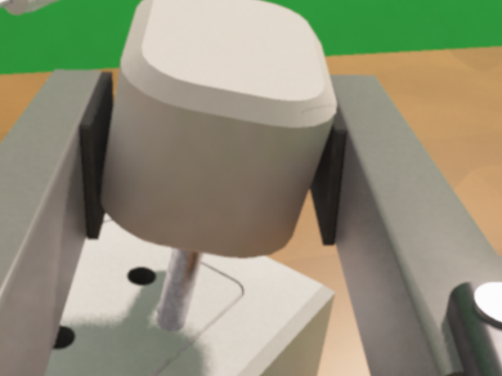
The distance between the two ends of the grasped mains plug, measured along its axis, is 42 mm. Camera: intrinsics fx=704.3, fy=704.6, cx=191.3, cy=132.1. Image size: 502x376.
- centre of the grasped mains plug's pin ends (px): (174, 277)
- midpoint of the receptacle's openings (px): (102, 304)
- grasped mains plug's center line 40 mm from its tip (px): (229, 53)
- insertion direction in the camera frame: [-0.07, 0.88, 0.46]
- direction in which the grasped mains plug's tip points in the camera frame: [-0.19, 0.84, 0.52]
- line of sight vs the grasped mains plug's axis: 47°
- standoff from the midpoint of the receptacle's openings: 4 mm
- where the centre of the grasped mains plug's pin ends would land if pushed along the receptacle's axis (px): (172, 298)

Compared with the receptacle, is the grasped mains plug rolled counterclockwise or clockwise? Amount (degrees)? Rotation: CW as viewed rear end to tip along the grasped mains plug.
counterclockwise, 35°

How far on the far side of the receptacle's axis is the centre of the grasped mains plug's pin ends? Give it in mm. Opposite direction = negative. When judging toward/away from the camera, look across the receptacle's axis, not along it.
2

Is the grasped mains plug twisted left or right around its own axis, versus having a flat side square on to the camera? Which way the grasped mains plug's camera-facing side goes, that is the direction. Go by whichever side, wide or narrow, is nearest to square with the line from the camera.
right

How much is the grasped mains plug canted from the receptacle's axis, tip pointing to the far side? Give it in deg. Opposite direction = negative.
4

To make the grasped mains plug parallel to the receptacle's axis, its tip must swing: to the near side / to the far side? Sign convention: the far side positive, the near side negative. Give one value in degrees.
-4

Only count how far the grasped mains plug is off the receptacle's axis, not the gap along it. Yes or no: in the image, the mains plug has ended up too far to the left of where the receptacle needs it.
No
